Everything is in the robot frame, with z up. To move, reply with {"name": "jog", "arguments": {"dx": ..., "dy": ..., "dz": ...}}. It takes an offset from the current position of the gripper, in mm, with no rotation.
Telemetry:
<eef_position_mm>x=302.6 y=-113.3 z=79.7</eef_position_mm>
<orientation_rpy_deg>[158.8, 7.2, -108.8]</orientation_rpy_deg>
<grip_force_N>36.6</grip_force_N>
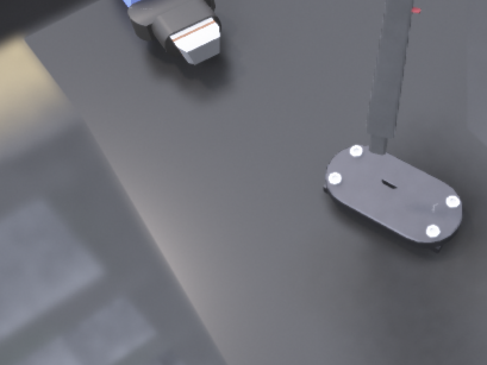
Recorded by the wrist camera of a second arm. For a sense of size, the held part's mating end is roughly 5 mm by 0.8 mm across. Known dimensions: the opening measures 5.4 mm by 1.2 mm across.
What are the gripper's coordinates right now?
x=302.6 y=-113.3 z=79.7

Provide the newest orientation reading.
[158.8, 7.2, -108.8]

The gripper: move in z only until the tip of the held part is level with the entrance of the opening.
{"name": "jog", "arguments": {"dx": 0.0, "dy": 0.0, "dz": -18.2}}
